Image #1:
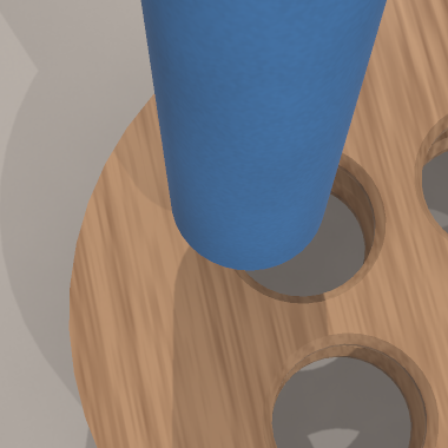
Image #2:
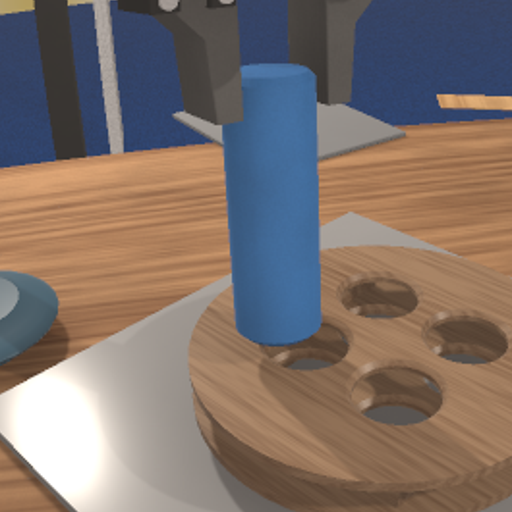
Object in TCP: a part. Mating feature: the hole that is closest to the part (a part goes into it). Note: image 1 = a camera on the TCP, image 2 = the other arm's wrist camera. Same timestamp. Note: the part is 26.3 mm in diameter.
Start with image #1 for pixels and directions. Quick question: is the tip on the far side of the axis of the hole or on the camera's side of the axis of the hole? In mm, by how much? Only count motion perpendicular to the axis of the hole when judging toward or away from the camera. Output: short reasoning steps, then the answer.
Image #1: tip at [247, 202], hole at [301, 221]
Image #2: tip at [278, 328], hole at [306, 340]
Let g be the gap along the axis, d the offset away from image #1's camera, and s the offset to the right in image #1
s ≈ -9.6 mm
In image #1 it looks 2.0 mm out along the axis: 0.31 g + 0.95 d + 0.1 s = 2.0
In image #2 it looks 3.9 mm out along the axis: 0.8 g + 0.51 d + 0.31 s = 3.9
Solving: g = 8.3 mm, d = 0.4 mm
Answer: 0.4 mm to the far side
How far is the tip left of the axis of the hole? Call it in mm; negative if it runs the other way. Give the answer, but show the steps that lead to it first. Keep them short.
Tip at [247, 202], hole at [301, 221]
Gap along the axis ≈ 8.3 mm
Pushed straight in, it lands at [248, 218]
Its miss has a component of 52.8 px left
Scale that way ≈ 5.48 px/mm
Offset = 52.8 / 5.48 = 9.6 mm
Answer: 9.6
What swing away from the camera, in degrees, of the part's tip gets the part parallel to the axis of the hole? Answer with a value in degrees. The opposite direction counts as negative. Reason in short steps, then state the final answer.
Tip at [247, 202]
30 mm back along its center line: [254, 108]
If it were straight, that would be at [242, 129]
The difference has a component of 21.0 px away from the camera
At about 6.88 px/mm, that's 21.0 / 6.88 = 3.1 mm
Its rear end leans asin(3.1 / 30) = 6° that way, so its tip points towards the camera
Answer: 6
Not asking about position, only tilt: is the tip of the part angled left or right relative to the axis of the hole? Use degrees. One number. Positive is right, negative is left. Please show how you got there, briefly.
Tip at [247, 202]
30 mm back along its center line: [254, 108]
If it were straight, that would be at [242, 129]
The difference has a component of 11.1 px right
At about 7.34 px/mm, that's 11.1 / 7.34 = 1.5 mm
Its rear end leans asin(1.5 / 30) = 3° that way, so its tip points left
Answer: -3
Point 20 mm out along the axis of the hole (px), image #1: [306, 182]
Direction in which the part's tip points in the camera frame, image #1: [-0.02, 0.28, 0.96]
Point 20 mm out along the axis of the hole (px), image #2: [305, 287]
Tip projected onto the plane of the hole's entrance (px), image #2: [279, 349]
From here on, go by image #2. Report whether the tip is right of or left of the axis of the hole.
Left
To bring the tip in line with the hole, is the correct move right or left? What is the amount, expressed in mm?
8.6 mm right
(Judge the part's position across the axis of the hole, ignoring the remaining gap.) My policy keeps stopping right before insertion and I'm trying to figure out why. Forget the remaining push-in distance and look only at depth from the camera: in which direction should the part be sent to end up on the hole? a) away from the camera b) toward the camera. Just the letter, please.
a
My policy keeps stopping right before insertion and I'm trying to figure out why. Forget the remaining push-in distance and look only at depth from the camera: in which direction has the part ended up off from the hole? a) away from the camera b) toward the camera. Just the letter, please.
b
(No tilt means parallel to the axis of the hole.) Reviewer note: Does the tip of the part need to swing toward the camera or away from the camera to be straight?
The tip needs to swing 7° away from the camera.
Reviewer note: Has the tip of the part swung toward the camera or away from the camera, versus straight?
The tip has swung 7° toward the camera.
